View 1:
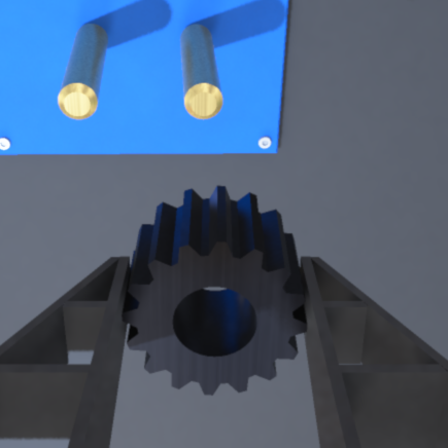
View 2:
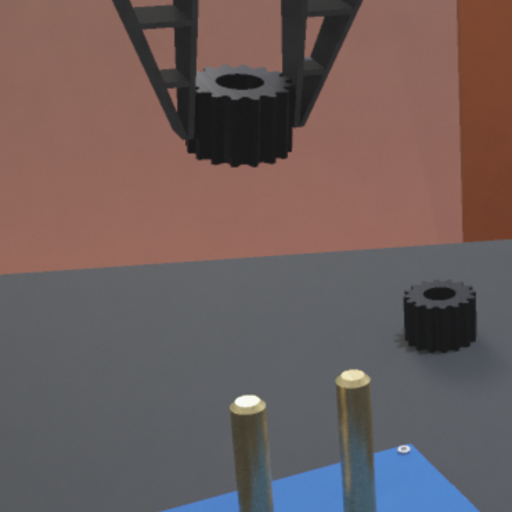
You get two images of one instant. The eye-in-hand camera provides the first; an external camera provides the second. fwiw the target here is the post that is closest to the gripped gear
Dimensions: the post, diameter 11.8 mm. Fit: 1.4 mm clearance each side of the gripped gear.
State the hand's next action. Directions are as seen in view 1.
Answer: Swing the gripped gear's rear end 3° to the right and 4° away from the viewer, pivoting on its leading end. Move the gripped gear 2 mm to the right and 6 mm away from the viewer. Then push it straight on.
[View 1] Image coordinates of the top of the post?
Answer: (204, 104)
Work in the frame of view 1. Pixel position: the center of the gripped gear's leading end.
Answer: (215, 259)
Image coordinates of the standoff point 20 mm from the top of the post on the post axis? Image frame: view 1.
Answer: (207, 132)
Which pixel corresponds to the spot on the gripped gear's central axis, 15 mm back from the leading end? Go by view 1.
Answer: (214, 301)
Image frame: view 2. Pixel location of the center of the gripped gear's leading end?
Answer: (239, 148)
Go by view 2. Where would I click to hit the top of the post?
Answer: (247, 401)
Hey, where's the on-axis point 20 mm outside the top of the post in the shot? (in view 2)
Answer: (242, 346)
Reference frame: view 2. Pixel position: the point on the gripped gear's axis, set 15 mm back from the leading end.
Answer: (239, 102)
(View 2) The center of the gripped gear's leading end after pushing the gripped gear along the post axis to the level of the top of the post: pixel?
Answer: (260, 406)
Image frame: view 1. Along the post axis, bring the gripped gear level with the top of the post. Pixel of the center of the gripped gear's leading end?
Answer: (196, 87)
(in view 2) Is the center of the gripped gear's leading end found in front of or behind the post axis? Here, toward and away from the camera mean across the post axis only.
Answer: in front
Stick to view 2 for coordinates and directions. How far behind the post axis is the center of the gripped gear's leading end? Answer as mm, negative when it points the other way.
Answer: -4
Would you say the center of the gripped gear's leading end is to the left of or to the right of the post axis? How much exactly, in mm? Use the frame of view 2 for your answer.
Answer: 4 mm right
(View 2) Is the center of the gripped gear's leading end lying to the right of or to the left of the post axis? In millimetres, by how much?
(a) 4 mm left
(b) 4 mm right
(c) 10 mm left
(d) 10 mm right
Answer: b
